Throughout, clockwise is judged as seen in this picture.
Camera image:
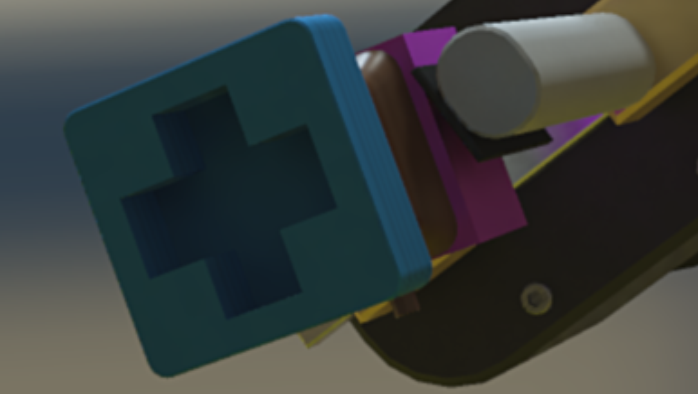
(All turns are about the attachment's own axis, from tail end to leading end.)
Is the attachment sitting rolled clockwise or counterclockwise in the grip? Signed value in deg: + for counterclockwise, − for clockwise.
-17
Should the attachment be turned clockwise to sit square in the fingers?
No
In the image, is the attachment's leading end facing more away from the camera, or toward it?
Toward
